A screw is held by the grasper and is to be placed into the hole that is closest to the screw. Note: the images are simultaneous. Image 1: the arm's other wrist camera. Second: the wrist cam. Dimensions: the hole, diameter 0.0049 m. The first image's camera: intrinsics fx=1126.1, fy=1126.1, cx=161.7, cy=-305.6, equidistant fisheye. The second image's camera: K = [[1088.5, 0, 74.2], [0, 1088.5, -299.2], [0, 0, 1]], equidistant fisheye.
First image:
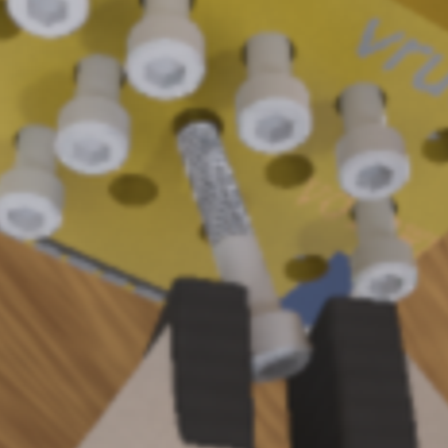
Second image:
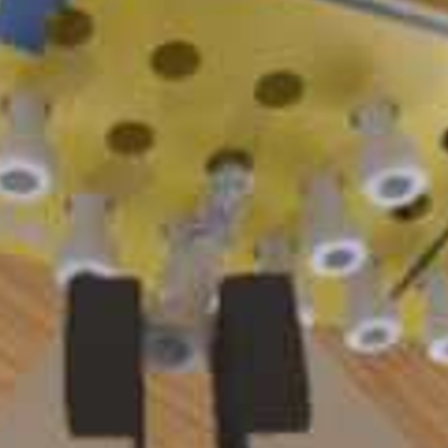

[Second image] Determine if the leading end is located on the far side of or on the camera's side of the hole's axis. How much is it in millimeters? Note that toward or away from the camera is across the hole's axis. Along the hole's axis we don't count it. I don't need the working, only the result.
0.4 mm to the far side
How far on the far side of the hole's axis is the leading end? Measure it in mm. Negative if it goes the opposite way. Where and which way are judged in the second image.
0.4
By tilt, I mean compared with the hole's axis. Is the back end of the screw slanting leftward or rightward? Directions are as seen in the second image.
It slants leftward.
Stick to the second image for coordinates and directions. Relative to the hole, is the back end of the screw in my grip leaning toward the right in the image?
No
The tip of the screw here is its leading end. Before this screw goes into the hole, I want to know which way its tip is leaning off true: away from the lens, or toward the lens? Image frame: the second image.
Away from the lens
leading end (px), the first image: [196, 134]
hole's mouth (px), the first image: [197, 126]
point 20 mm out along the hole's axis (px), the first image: [197, 288]
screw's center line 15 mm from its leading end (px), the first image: [242, 268]
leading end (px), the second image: [232, 178]
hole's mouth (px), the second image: [229, 165]
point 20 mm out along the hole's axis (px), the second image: [248, 319]
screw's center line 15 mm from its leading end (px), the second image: [198, 275]
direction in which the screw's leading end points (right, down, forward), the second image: [0.32, -0.22, 0.92]
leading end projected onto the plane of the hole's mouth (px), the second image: [231, 167]
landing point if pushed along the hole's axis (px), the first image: [196, 123]
